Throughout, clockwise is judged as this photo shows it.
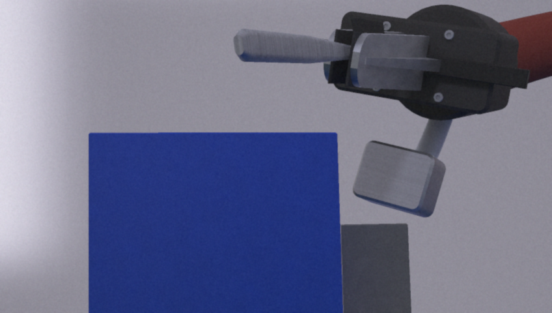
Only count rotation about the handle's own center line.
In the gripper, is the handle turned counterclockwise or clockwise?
counterclockwise

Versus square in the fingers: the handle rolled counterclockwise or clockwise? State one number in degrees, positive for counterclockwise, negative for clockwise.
18
